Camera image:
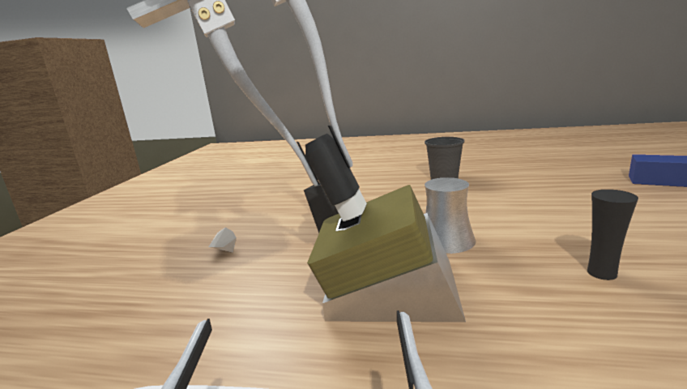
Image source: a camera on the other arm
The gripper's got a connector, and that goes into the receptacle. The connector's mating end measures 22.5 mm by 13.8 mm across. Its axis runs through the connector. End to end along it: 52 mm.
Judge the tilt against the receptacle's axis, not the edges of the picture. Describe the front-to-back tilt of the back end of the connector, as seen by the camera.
Leaning away from the camera
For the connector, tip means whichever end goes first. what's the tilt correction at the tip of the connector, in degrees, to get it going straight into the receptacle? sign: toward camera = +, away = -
-7°
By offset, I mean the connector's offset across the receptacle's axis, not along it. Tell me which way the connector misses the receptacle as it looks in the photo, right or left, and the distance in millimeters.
Right, 5.0 millimeters
